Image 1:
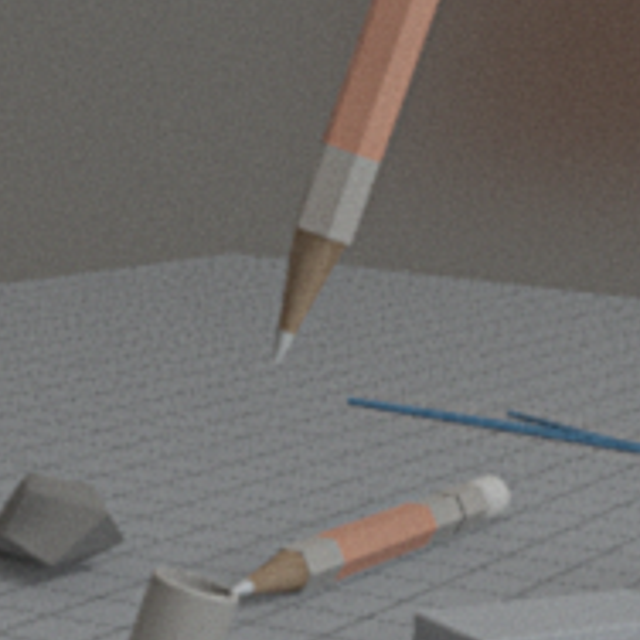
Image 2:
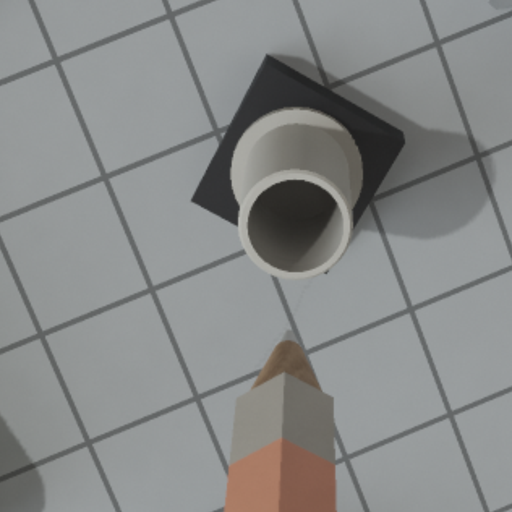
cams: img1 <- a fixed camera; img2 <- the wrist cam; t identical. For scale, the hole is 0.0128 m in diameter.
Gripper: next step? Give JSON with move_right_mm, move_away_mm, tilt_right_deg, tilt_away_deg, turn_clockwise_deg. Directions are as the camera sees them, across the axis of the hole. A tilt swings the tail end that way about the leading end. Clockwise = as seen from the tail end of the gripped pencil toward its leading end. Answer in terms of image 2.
{"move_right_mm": 0.4, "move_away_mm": 0.4, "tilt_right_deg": 0, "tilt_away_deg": 0, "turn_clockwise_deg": 0}
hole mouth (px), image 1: [196, 582]
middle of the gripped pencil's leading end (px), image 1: [274, 363]
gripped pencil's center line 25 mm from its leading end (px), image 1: [324, 224]
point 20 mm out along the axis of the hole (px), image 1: [236, 472]
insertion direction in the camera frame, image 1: [-0.34, 0.94, 0.01]
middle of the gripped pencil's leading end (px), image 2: [288, 334]
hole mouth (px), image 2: [295, 226]
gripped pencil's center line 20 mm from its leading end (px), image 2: [285, 409]
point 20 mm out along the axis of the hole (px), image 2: [294, 277]
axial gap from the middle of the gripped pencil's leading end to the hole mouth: 39.5 mm
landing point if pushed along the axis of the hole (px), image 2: [292, 223]
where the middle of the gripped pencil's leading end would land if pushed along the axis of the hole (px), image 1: [196, 583]
